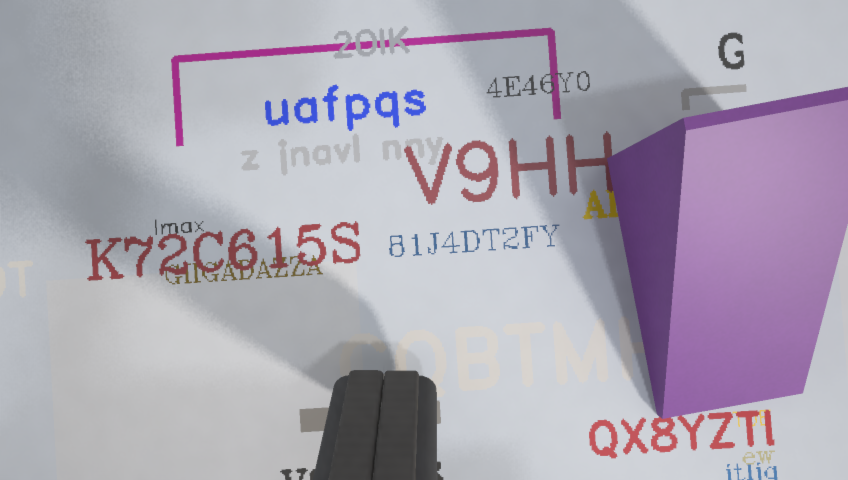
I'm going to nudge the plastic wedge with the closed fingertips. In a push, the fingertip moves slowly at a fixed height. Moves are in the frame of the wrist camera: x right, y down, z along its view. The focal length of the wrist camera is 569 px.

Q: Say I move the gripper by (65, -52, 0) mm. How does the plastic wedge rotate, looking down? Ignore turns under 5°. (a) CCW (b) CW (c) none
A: b

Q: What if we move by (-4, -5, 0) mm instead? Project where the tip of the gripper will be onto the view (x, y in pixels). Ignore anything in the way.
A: (365, 374)

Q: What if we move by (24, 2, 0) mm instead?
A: (503, 407)
